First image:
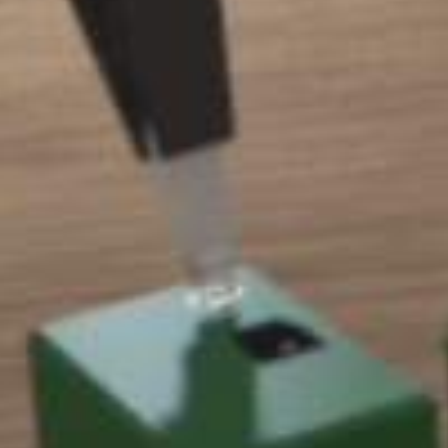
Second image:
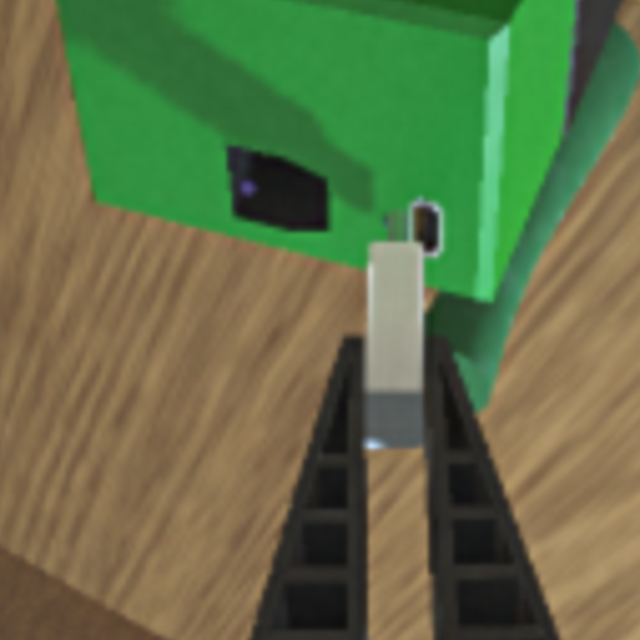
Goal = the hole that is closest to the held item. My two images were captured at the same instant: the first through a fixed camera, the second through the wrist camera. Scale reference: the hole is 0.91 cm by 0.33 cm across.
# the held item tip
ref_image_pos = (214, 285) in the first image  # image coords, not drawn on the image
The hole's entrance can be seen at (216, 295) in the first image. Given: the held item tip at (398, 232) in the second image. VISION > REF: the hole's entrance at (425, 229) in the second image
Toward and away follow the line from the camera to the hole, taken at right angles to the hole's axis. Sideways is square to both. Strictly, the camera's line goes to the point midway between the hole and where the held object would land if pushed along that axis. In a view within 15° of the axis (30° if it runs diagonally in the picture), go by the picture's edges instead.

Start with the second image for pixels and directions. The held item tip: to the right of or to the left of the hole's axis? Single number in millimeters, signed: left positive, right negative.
+2.9
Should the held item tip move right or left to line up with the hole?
right
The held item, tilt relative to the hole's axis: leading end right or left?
left
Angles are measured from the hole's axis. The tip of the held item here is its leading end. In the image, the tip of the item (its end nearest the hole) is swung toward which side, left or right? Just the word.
left
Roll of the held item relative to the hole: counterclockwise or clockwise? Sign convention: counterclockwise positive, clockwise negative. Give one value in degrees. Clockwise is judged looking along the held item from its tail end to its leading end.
0
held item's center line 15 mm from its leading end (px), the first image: (195, 201)
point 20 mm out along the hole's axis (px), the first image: (210, 190)
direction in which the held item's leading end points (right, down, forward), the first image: [0.22, 0.94, 0.25]
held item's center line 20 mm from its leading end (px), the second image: (395, 349)
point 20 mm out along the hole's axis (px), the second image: (371, 338)
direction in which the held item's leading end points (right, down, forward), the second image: [-0.04, -0.71, 0.70]
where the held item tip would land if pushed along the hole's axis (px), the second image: (407, 215)
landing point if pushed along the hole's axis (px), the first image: (215, 303)
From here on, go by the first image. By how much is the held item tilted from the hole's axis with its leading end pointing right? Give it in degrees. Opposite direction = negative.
+9
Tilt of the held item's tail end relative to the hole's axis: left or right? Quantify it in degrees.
9° left
